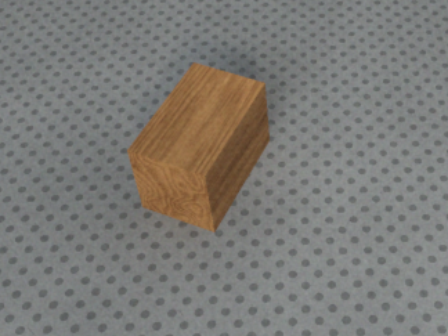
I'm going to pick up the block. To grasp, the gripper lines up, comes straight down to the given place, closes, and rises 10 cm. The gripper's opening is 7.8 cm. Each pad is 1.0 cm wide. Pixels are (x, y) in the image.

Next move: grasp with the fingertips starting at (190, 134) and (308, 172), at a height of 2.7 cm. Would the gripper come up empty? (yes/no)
yes
